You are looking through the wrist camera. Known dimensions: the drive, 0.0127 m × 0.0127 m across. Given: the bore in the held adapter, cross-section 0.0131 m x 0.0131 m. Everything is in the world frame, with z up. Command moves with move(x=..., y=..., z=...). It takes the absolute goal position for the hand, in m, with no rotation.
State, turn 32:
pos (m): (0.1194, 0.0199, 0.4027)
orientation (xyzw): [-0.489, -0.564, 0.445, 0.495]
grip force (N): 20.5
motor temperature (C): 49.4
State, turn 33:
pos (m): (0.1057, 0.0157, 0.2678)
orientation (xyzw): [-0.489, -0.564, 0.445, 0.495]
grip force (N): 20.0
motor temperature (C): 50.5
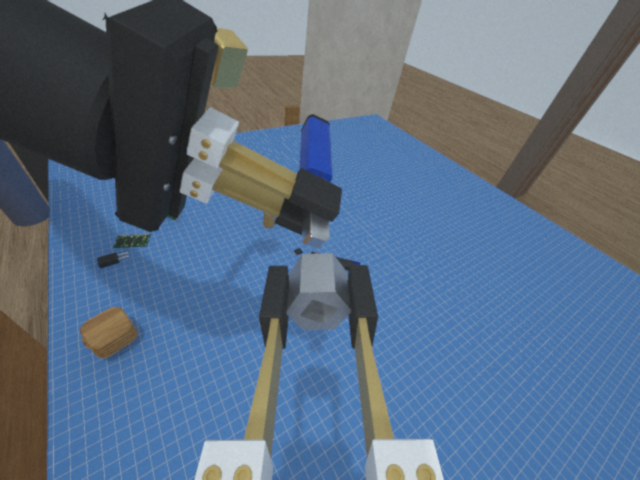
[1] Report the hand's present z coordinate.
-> 0.2678 m
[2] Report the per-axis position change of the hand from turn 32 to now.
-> (-0.0137, -0.0042, -0.1349)
